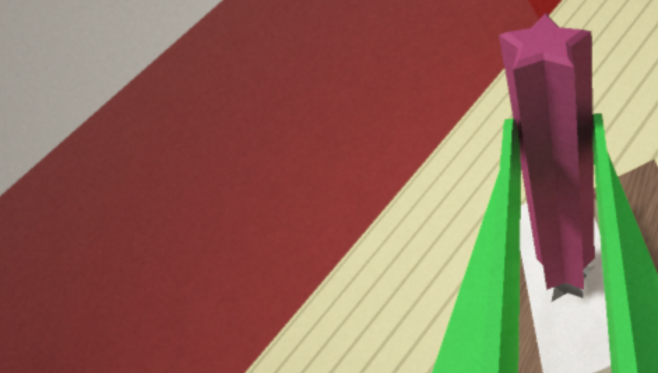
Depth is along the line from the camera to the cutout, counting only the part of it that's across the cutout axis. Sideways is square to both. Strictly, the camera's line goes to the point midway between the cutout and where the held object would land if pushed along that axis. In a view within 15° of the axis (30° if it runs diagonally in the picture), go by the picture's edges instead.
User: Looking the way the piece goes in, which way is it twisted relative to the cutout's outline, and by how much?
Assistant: Counterclockwise, 5°
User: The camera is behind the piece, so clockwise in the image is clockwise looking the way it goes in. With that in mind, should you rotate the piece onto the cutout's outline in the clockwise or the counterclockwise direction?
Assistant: Rotate it in the clockwise direction.
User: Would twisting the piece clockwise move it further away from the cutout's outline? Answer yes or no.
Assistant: No
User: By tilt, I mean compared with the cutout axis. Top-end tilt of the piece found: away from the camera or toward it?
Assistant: The top end is tilted 14° toward the camera.
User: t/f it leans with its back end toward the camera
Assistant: true
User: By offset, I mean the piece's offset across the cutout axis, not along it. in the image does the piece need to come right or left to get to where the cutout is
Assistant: left
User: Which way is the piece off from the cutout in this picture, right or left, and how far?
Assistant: Right, 2 mm
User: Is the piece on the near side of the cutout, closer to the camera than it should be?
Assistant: Yes
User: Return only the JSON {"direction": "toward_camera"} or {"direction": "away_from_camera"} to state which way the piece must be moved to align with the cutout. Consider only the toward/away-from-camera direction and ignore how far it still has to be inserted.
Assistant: {"direction": "away_from_camera"}
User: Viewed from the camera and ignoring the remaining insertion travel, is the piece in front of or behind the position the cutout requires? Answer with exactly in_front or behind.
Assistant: in_front
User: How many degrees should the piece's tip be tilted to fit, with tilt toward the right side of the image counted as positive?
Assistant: 17°
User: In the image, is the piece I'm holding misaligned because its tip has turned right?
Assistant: No
